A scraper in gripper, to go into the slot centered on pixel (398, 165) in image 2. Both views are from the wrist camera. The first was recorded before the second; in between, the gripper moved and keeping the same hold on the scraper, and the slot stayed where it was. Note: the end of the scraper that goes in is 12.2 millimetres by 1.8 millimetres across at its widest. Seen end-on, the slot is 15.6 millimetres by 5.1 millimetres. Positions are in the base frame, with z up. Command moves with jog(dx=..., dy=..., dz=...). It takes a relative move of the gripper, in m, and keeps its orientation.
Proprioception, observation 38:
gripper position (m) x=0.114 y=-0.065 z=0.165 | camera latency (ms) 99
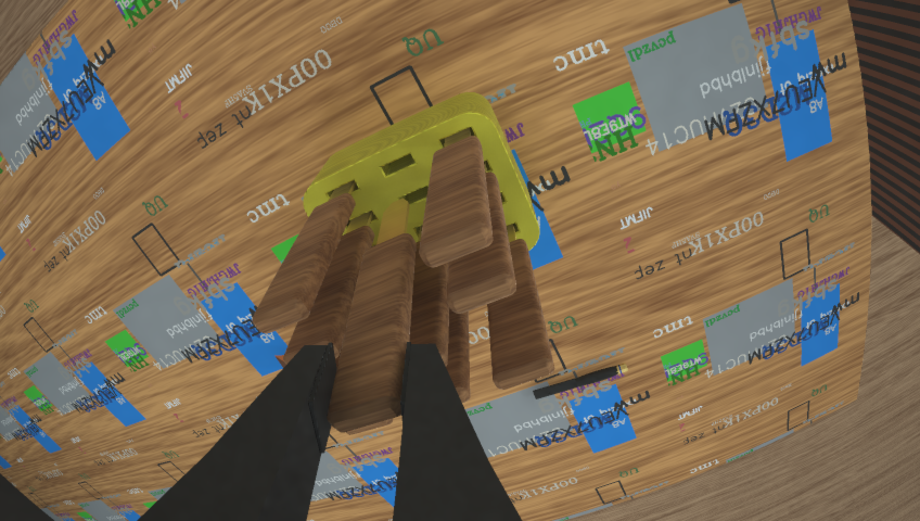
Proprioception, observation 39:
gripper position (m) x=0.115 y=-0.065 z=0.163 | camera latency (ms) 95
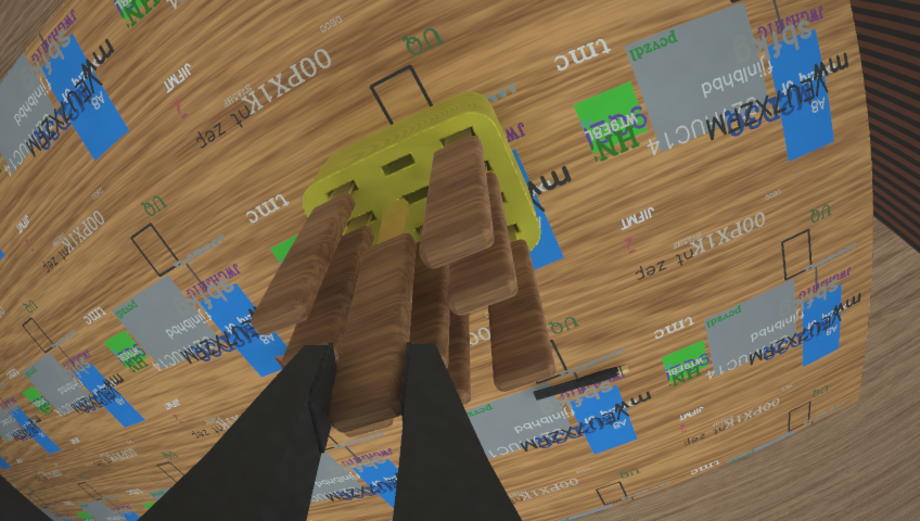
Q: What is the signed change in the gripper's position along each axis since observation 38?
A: x=0.001 y=0.000 z=-0.002
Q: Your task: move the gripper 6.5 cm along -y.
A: jog(dx=0.000, dy=-0.065, dz=0.000)
